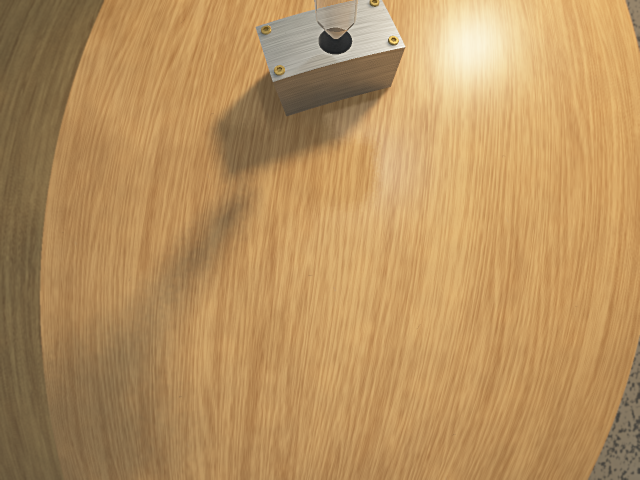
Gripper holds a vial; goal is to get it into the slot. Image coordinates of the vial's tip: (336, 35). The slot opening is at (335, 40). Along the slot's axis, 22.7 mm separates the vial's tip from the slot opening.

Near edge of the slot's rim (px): (335, 54)
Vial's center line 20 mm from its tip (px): (336, 12)
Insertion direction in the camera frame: [0.04, 0.00, 1.00]
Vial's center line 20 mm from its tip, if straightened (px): (336, 12)
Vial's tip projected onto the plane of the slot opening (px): (335, 57)
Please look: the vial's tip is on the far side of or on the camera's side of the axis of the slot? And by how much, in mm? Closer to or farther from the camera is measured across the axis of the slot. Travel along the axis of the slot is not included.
Camera's side, 11.5 mm
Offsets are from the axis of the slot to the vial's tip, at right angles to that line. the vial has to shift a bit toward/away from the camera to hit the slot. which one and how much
away, 11.5 mm
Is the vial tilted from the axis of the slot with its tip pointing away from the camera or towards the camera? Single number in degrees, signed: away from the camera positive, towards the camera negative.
0
